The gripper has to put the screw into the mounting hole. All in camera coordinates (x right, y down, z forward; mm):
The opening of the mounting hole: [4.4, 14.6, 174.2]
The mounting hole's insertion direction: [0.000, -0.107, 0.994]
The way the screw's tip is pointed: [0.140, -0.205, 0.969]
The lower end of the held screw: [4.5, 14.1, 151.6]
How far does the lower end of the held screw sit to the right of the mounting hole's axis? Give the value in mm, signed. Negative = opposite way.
0
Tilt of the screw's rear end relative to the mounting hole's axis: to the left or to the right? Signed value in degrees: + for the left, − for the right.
8
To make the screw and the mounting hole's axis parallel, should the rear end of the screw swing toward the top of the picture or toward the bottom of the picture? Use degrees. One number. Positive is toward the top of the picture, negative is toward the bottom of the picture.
6
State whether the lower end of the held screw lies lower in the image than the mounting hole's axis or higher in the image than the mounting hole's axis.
Higher
